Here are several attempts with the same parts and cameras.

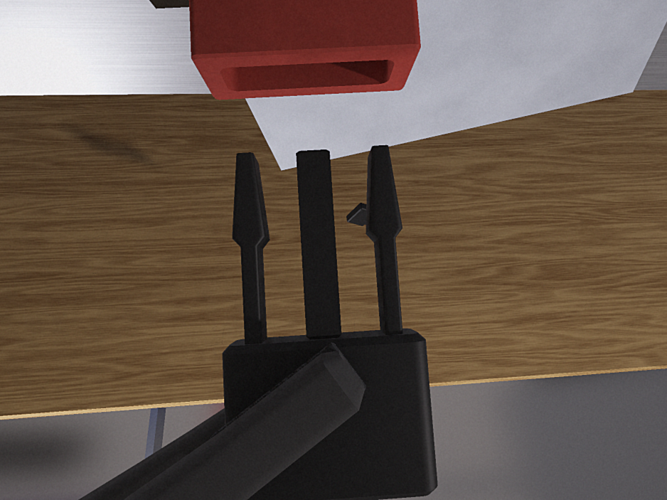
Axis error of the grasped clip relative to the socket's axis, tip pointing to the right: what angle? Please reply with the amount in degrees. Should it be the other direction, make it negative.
0.0
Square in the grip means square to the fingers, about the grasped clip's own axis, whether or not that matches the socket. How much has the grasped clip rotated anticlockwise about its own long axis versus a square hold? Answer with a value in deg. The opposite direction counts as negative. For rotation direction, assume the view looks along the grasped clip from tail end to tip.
0.0
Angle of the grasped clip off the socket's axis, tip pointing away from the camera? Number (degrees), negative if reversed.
0.0
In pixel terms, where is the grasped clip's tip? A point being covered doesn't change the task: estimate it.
[313, 155]
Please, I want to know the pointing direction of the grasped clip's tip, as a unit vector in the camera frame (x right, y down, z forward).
[-0.06, -0.99, 0.09]

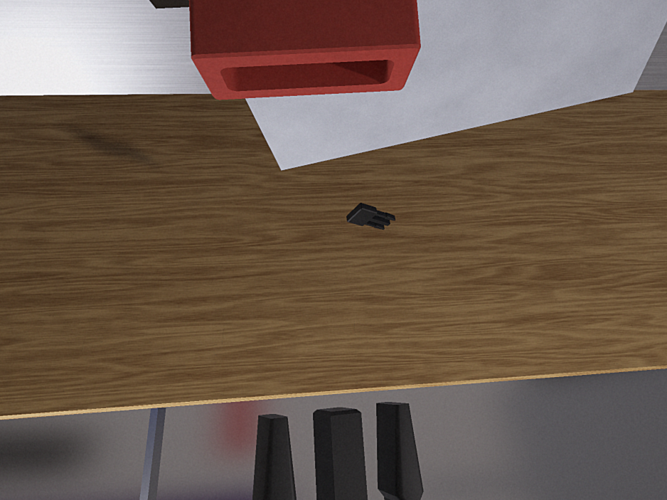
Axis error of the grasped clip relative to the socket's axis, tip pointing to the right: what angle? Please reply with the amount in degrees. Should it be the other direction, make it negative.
0.3
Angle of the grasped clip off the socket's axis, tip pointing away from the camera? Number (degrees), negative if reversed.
11.0
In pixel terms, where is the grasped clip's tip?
[336, 409]
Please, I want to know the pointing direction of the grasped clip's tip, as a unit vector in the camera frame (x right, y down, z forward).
[-0.06, -0.96, 0.28]
